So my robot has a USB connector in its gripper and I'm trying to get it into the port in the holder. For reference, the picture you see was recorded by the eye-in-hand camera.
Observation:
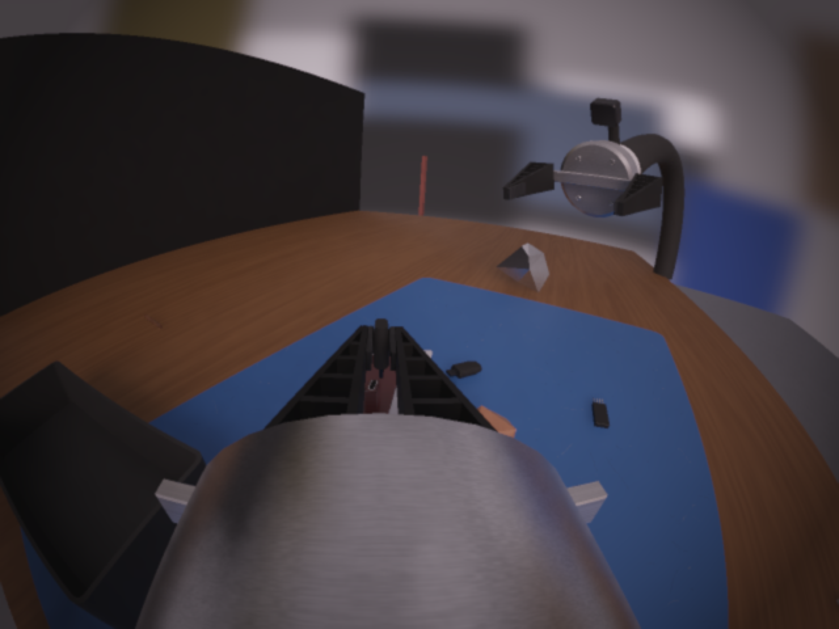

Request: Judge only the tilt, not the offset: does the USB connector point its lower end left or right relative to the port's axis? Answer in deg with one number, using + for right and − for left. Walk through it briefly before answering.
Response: Lower end at [381, 374]
20 mm back along its center line: [381, 339]
If it were straight, that would be at [381, 339]
The difference has a component of 0.0 px right
At about 2.1 px/mm, that's 0.0 / 2.1 = 0.0 mm
Its top leans asin(0.0 / 20) = 0° that way
So: 0
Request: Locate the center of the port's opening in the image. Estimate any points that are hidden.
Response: [372, 384]
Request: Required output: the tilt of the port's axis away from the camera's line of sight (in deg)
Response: 54
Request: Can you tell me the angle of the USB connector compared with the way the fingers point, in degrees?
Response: 87
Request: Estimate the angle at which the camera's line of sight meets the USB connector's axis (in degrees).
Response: 56
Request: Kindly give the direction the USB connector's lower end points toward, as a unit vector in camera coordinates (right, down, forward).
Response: [-0.06, 0.92, 0.39]
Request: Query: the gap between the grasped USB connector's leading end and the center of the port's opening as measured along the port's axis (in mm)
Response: 7.6
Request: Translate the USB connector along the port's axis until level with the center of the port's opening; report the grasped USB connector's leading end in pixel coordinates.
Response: [381, 386]
